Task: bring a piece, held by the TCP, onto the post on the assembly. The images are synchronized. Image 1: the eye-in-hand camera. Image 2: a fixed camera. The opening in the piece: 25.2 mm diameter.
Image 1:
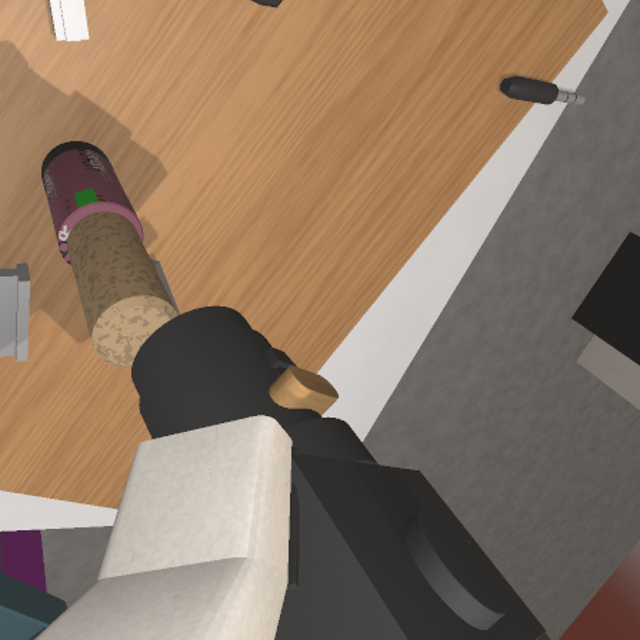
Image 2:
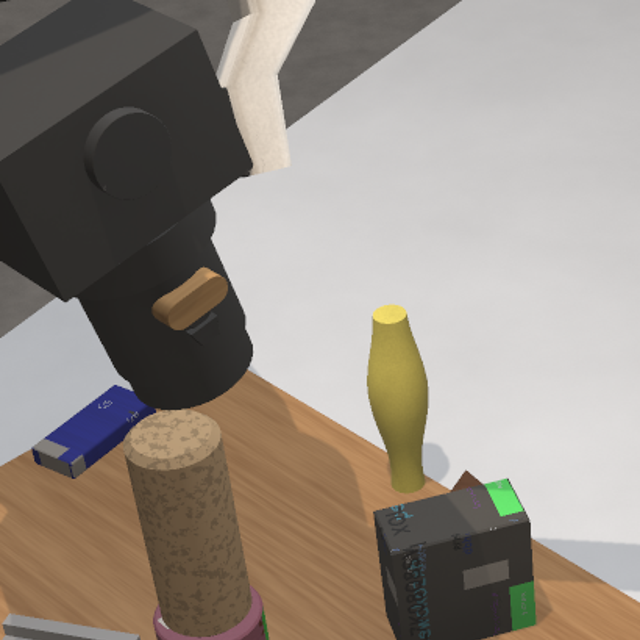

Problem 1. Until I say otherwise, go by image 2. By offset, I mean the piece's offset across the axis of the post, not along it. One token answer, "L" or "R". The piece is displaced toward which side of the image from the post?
R

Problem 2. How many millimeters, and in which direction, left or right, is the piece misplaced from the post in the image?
8.1 mm, right

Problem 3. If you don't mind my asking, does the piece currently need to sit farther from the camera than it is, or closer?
farther

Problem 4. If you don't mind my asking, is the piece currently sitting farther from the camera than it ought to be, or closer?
closer

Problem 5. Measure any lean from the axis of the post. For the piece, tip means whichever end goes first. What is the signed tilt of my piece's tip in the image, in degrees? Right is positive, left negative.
12°

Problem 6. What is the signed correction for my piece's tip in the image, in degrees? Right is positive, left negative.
-12°

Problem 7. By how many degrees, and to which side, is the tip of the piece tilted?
12° to the right

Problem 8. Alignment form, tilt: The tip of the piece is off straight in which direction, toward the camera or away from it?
The tip is off straight by 3° away from the camera.

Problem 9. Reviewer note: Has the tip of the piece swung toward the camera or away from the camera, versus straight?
The tip has swung 3° away from the camera.

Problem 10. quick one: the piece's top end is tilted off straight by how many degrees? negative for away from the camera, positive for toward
+3°
